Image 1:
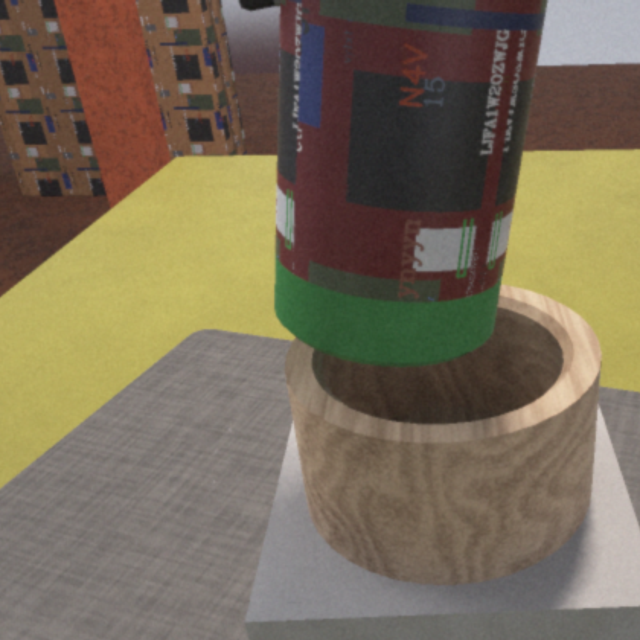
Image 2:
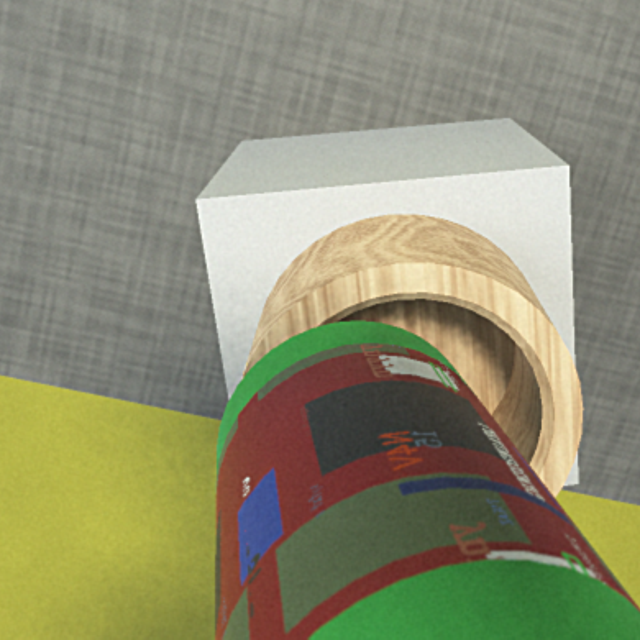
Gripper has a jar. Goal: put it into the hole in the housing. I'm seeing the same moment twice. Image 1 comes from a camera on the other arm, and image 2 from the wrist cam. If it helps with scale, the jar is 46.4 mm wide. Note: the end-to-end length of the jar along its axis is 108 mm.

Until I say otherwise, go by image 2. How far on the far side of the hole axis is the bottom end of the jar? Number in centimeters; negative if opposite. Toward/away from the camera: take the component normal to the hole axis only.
-0.23
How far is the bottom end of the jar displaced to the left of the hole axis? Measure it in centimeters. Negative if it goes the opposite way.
1.20
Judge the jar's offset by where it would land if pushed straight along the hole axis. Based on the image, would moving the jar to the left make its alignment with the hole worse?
Yes
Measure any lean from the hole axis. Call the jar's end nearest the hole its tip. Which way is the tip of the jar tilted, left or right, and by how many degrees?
Left, 9 degrees
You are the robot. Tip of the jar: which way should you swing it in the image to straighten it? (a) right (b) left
a
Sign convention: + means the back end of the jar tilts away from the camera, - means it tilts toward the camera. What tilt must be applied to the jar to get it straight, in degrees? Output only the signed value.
+4
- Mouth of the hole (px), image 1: (441, 348)
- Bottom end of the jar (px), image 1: (384, 319)
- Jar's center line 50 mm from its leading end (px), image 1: (407, 73)
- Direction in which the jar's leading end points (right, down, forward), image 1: [-0.11, 0.88, 0.47]
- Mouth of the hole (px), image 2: (412, 428)
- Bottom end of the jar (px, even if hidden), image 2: (348, 439)
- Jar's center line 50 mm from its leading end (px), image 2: (406, 607)
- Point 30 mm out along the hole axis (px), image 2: (424, 522)
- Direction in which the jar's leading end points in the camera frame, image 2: [-0.27, -0.21, 0.94]
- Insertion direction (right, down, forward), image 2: [-0.12, -0.28, 0.95]
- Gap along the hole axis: 0.62 cm
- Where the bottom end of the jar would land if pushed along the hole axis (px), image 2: (348, 423)
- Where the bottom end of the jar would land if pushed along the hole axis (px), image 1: (387, 344)
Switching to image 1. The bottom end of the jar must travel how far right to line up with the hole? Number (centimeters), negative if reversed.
1.17
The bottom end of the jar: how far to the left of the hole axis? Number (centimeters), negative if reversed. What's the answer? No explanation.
1.17
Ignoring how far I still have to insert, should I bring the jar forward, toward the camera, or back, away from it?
I should bring it forward.
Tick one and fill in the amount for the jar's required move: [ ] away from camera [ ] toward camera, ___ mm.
Toward camera, 3.4 mm
